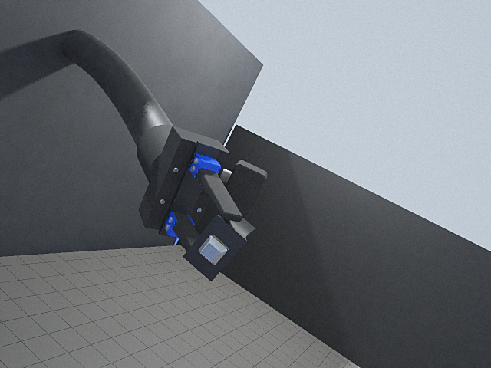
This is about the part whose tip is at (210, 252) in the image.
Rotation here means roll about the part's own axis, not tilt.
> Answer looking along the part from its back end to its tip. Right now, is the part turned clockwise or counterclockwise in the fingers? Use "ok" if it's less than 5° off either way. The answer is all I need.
counterclockwise
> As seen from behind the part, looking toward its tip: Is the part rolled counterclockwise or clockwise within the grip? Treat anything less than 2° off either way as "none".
counterclockwise
